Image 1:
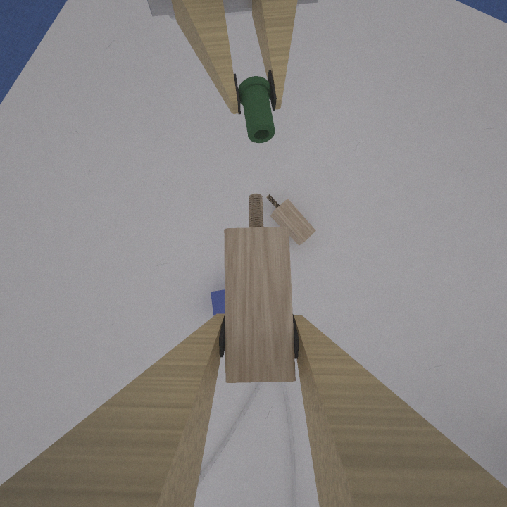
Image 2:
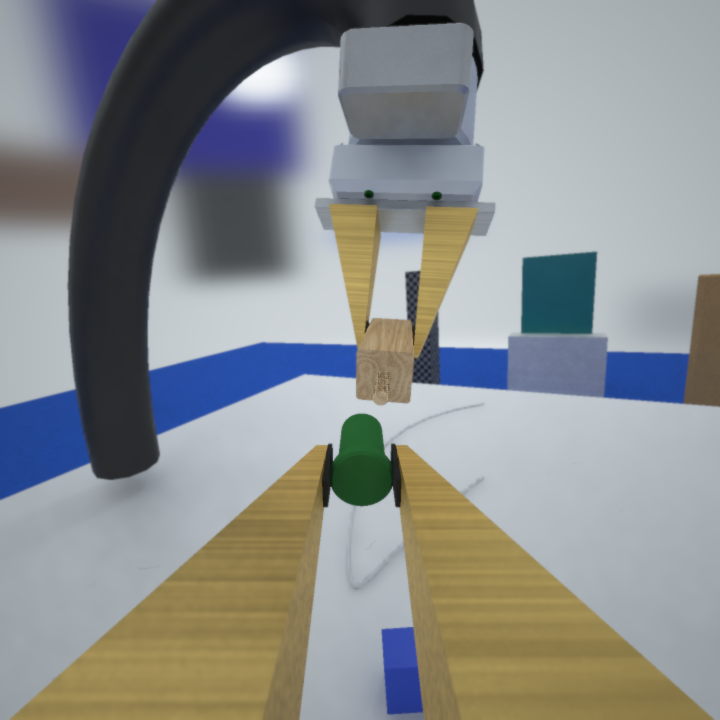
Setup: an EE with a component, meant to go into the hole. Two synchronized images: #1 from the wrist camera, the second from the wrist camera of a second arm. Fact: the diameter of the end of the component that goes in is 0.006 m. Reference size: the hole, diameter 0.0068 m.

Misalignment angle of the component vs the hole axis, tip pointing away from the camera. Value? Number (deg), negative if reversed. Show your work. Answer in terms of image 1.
If it were straight, the component would be seen about 65° from end-on
It's seen about 59° from end-on
Its back end leans 65 - 59 = 6° nearer to the camera, so its tip points further from the camera
Final answer: +6

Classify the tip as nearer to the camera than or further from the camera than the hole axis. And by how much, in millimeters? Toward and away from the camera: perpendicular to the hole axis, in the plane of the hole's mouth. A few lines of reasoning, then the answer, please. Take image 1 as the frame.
Image 1: tip at x=255, y=196, hole at x=261, y=134
Image 2: tip at x=380, y=399, hole at x=361, y=431
Let g be the gap along the axis, d the offset away from image 1's camera, and s the offset to the right in image 1
s ≈ -7.0 mm
In image 1 it looks 22.8 mm out along the axis: 0.81 g + 0.59 d + 0.02 s = 22.8
In image 2 it looks 11.7 mm out along the axis: 0.47 g - 0.87 d + 0.11 s = 11.7
Solving: g = 27.8 mm, d = 0.7 mm
Final answer: 0.7 mm further

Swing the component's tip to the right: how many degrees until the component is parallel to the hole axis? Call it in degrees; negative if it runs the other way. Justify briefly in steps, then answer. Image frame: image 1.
Tip at x=255, y=196
50 mm back along its center line: x=258, y=319
If it were straight, that would be at x=274, y=318
The difference has a component of 15.0 px to the left
At about 2.7 px/mm, that's 15.0 / 2.7 = 5.6 mm
Its back end leans asin(5.6 / 50) = 6° that way, so its tip points to the right
Final answer: -6

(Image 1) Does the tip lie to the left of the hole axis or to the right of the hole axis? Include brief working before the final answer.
Tip at x=255, y=196, hole at x=261, y=134
Gap along the axis ≈ 28.0 mm
Pushed straight in, it lands at x=246, y=139
Its miss has a component of 15.9 px to the left
Scale that way ≈ 2.27 px/mm
Offset = 15.9 / 2.27 = 7.0 mm
Final answer: left
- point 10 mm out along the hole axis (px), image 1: x=265, y=154
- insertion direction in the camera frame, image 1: [-0.15, -0.96, 0.22]
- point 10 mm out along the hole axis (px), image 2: x=361, y=416
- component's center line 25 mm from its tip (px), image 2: x=384, y=371
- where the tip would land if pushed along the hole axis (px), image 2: x=384, y=436

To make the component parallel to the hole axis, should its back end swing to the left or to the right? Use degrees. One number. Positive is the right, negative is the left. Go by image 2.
-8

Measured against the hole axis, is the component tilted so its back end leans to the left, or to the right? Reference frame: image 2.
right
